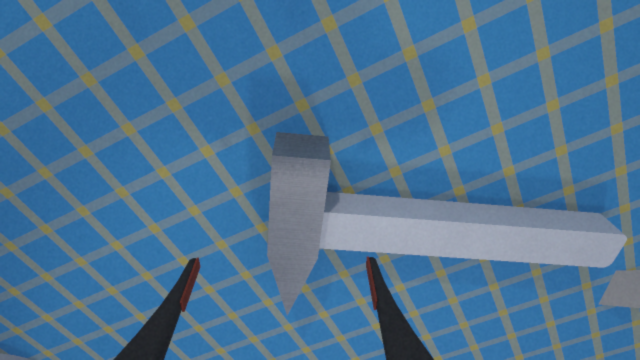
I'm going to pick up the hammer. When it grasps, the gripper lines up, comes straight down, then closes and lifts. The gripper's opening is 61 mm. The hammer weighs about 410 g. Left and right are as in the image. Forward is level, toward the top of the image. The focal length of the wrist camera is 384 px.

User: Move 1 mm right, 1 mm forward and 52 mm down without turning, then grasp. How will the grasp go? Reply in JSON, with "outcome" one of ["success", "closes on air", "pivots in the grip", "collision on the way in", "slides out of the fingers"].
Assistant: {"outcome": "success"}

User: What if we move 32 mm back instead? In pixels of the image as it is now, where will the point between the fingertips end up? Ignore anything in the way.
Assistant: [287, 321]

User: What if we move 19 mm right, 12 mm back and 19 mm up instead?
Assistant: [338, 325]

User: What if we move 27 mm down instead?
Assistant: [287, 217]
